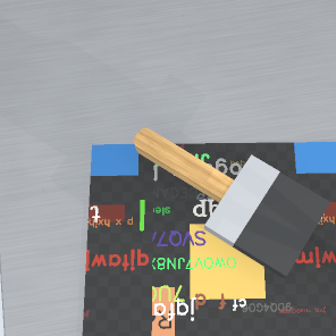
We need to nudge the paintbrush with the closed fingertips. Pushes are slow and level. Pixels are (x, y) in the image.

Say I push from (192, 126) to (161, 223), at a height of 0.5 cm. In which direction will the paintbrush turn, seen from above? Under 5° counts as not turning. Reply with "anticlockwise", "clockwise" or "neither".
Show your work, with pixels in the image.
In the image, it goes mostly down.
The center of mass is at (240, 199).
The push's line passes left of the center of mass.
Pushing down, left of the center of mass, turns it counterclockwise.
Answer: anticlockwise
